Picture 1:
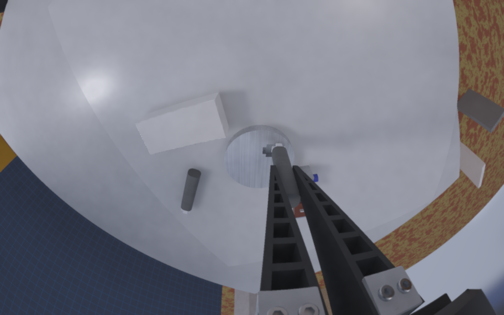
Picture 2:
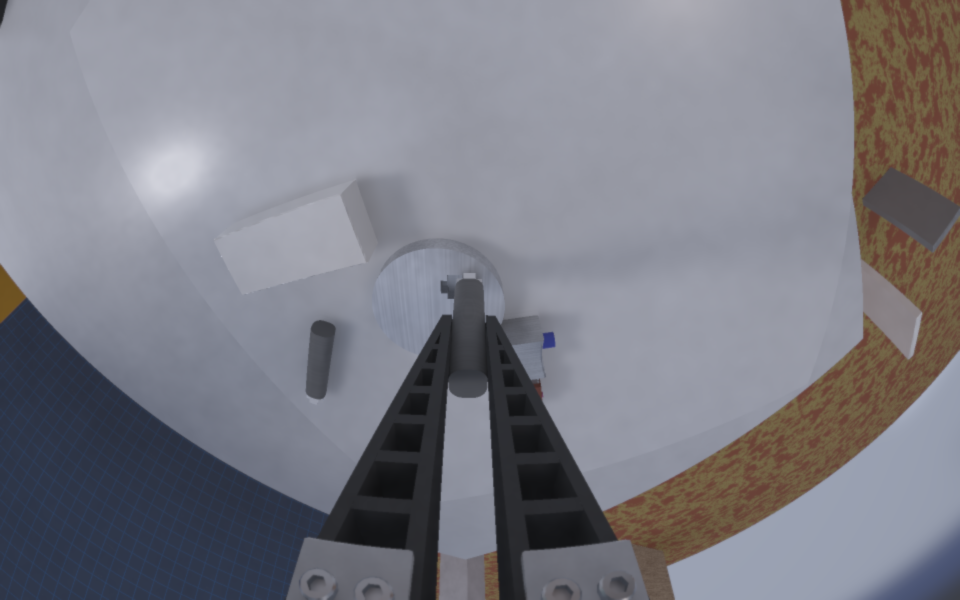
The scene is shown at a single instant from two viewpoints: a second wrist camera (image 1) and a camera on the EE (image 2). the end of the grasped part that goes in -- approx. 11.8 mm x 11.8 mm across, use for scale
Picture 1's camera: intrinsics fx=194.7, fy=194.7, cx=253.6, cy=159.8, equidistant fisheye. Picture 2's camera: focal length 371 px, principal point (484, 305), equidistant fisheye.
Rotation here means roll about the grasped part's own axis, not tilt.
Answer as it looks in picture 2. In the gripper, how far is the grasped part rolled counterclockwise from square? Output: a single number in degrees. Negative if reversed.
0
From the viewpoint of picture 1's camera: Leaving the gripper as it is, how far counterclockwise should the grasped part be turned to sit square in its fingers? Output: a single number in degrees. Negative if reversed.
0
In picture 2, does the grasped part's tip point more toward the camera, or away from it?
Away
